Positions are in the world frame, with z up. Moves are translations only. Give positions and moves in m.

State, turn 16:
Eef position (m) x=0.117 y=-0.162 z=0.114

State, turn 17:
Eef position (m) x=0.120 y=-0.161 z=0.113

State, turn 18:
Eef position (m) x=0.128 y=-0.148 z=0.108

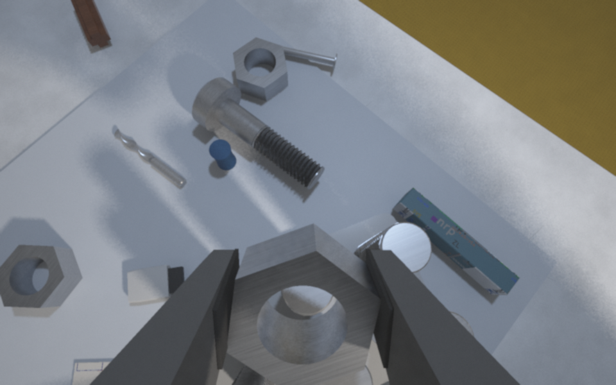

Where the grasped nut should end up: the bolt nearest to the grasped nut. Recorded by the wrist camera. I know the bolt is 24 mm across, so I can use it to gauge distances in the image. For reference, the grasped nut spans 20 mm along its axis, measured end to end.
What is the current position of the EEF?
x=0.128 y=-0.148 z=0.108
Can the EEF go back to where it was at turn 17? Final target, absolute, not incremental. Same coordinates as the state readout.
x=0.120 y=-0.161 z=0.113
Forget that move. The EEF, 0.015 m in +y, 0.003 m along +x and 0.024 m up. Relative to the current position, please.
x=0.003 y=0.015 z=0.024
